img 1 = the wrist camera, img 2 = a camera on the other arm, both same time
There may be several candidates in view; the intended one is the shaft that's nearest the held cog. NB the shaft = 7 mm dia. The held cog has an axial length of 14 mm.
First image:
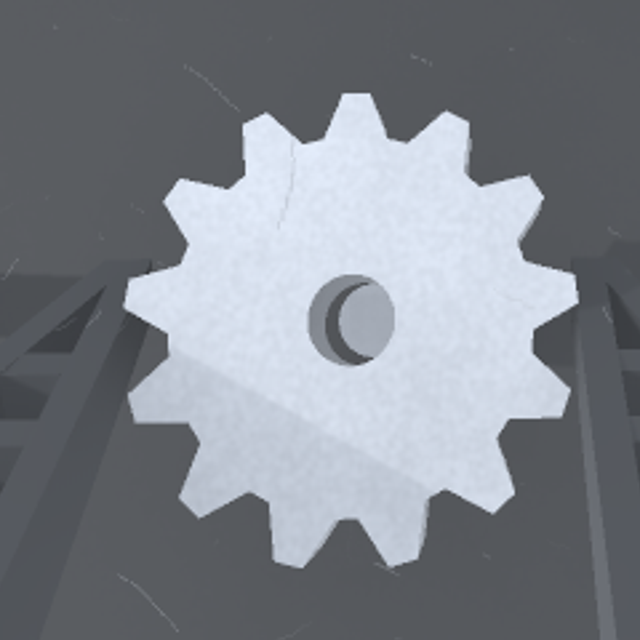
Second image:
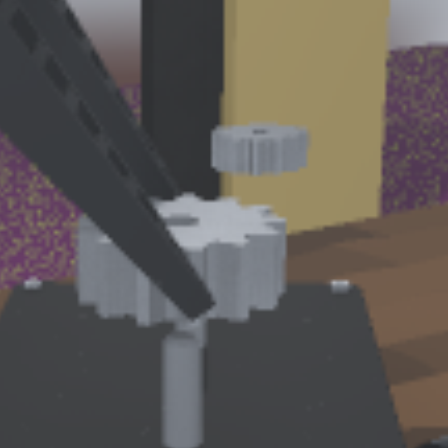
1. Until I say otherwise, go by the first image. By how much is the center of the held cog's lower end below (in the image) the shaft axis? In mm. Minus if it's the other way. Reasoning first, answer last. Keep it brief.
Leading end at (364, 324), shaft at (373, 319)
Gap along the axis ≈ 8.3 mm
Pushed straight on, it lands at (372, 326)
Its miss has a component of 6.8 px toward the bottom of the picture
Scale that way ≈ 10.58 px/mm
Offset = 6.8 / 10.58 = 0.6 mm
=> +0.6
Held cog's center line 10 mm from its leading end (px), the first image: (355, 321)
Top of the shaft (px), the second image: (182, 335)
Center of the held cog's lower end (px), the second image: (179, 293)
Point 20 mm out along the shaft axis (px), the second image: (183, 232)
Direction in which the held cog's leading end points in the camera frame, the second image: [0.06, 0.94, 0.34]
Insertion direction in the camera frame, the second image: [0.05, 0.94, 0.32]
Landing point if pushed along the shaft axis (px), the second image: (179, 335)
